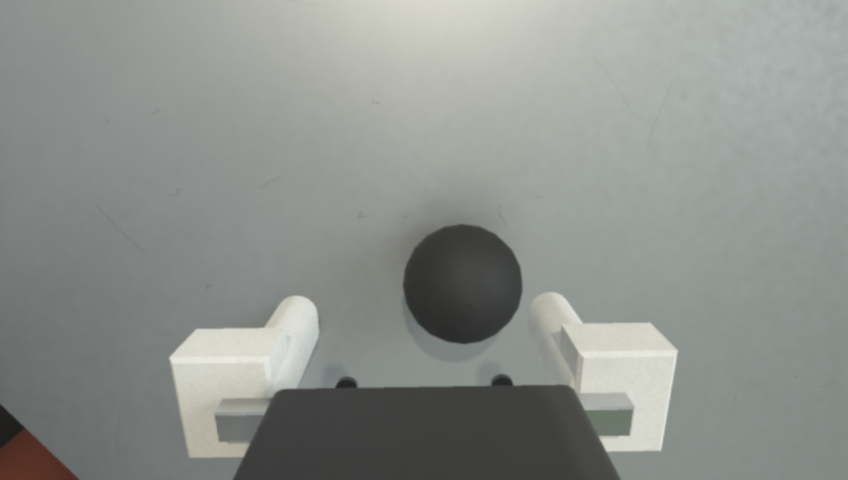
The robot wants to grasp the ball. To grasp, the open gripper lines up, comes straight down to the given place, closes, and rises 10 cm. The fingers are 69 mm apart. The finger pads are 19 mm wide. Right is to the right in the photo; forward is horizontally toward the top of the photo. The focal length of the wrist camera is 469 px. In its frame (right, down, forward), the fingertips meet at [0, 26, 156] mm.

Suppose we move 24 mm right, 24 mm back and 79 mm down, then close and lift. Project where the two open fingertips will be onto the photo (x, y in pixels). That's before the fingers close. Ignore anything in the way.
[401, 291] and [537, 289]

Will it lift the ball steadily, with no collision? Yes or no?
Yes

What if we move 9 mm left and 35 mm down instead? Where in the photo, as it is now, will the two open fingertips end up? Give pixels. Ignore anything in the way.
[314, 279] and [485, 277]

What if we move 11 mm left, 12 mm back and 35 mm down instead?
[310, 307] and [479, 305]

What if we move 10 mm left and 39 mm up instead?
[249, 390] and [522, 386]

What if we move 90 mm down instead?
[355, 240] and [489, 238]
